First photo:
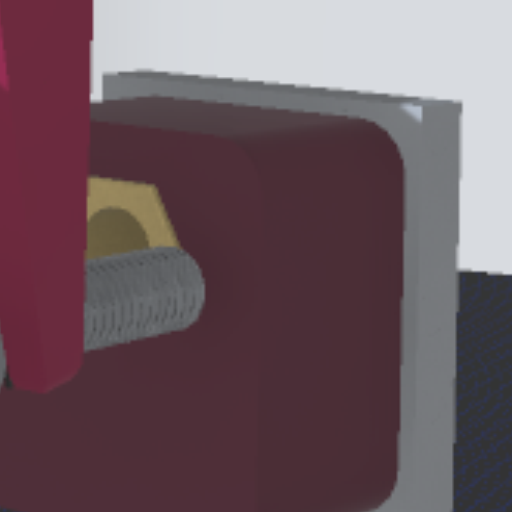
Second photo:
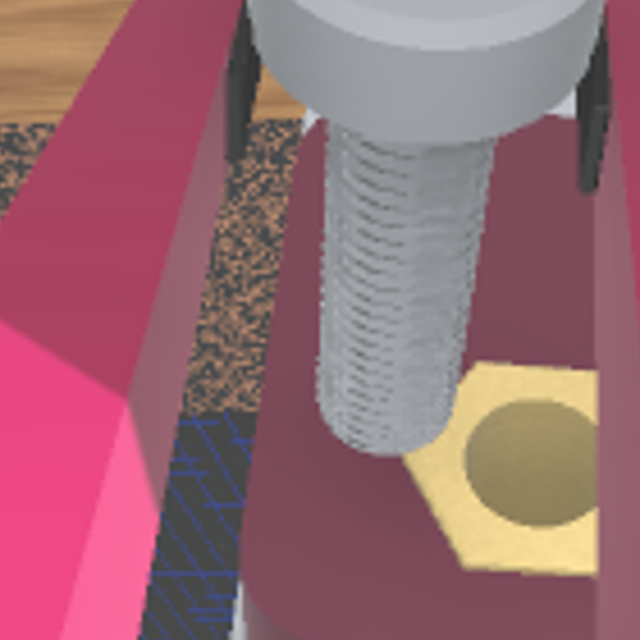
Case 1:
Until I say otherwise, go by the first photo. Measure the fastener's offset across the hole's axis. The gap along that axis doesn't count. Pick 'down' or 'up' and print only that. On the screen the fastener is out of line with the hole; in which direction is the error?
down
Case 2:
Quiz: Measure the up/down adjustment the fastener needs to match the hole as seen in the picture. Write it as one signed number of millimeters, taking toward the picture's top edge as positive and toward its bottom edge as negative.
+6.3 mm
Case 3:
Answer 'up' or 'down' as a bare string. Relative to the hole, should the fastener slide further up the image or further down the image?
up
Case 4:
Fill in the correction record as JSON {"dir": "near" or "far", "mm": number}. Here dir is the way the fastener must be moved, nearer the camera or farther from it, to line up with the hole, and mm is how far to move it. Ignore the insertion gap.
{"dir": "far", "mm": 12.4}
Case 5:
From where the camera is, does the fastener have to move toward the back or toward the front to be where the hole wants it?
back
